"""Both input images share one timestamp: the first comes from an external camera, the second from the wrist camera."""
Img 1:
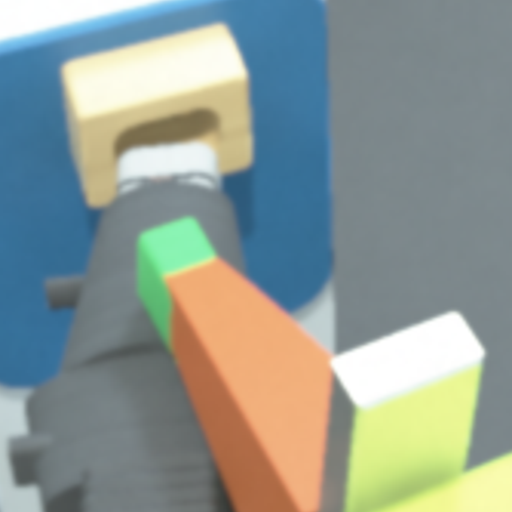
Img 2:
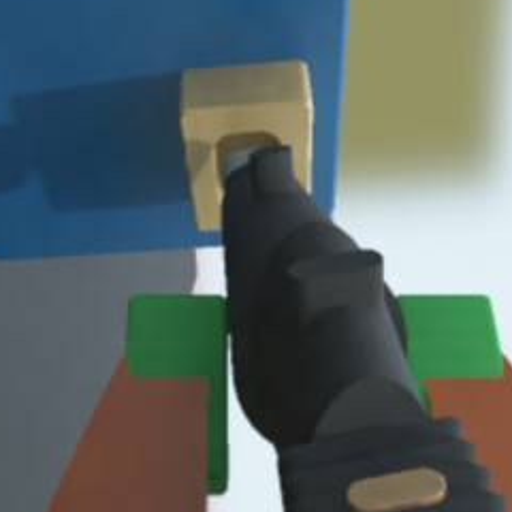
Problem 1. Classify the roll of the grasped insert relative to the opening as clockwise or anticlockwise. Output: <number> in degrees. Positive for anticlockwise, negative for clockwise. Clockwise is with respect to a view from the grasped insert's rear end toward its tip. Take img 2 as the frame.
2
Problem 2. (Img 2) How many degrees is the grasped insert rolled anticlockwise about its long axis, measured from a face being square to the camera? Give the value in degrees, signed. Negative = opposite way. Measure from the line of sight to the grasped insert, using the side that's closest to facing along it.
-13
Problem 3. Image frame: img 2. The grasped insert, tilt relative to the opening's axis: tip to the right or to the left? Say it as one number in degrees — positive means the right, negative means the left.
-8
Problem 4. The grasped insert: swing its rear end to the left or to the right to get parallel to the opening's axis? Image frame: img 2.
left
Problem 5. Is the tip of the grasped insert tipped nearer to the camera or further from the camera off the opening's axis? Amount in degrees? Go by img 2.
16 deg further
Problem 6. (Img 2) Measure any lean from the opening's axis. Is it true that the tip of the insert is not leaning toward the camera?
Yes
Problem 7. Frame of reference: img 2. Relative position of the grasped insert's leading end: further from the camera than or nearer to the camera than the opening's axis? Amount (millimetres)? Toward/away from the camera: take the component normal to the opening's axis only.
1 mm nearer
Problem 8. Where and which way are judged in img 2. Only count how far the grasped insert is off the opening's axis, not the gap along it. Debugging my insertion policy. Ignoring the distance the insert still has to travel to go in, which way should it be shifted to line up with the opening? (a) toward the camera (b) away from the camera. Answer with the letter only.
b
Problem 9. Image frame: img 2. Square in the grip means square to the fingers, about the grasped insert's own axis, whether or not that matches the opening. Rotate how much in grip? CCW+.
-9°
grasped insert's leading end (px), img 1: (169, 170)
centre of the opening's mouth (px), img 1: (168, 142)
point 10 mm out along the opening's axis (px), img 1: (188, 198)
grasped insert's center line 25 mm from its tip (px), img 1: (164, 305)
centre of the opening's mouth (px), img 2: (249, 174)
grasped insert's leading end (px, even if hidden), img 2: (253, 190)
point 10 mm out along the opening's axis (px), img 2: (250, 221)
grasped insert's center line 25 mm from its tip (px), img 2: (288, 285)
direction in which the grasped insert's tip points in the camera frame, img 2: [-0.12, -0.63, 0.77]
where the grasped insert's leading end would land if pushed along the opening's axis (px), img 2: (252, 167)
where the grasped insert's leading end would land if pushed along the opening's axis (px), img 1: (159, 142)
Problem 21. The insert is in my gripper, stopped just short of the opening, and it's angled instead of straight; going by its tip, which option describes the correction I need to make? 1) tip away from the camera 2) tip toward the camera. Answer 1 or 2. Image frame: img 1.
2
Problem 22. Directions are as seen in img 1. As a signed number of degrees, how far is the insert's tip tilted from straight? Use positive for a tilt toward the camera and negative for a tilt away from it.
-11°
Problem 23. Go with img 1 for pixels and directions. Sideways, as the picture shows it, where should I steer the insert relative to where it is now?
Further right
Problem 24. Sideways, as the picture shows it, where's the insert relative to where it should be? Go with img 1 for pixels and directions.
Too far left
